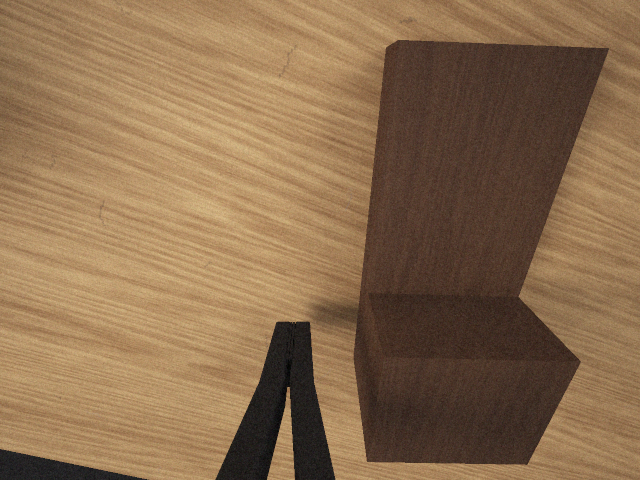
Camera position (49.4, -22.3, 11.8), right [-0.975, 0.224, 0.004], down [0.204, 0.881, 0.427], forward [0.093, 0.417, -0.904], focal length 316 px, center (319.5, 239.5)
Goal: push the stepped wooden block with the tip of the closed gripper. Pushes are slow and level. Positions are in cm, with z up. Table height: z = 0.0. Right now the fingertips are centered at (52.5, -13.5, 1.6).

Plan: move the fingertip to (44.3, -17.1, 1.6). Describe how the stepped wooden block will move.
It slides, and turns clockwise by about 30° (seen from above).

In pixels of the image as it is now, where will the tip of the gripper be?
(494, 214)

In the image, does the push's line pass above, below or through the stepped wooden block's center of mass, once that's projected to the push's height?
Above it
